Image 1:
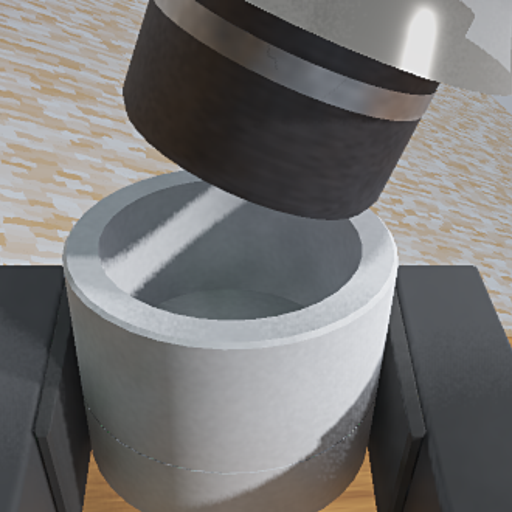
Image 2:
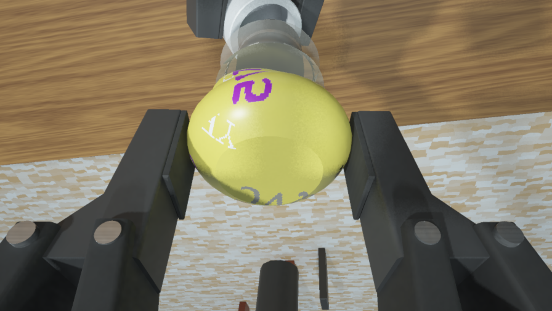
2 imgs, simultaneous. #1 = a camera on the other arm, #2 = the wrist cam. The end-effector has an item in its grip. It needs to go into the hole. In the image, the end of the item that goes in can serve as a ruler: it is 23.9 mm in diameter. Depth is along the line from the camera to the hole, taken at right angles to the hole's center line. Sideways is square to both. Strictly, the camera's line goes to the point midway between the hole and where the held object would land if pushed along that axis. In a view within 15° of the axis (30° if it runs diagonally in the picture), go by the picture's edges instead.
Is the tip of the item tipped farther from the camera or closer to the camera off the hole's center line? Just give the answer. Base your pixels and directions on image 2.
farther
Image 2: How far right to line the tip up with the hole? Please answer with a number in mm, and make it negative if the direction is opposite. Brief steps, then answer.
Tip at (270, 48), hole at (267, 35)
Gap along the axis ≈ 8.6 mm
Pushed straight in, it lands at (262, 37)
Its miss has a component of 5.3 px left
Scale that way ≈ 2.54 px/mm
Offset = 5.3 / 2.54 = 2.1 mm
Answer: 2.1
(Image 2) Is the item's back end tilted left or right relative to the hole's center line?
left
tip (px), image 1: (250, 149)
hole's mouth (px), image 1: (230, 241)
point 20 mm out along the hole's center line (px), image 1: (231, 16)
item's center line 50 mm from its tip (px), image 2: (269, 139)
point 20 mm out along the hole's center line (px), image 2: (286, 60)
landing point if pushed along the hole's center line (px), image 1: (248, 234)
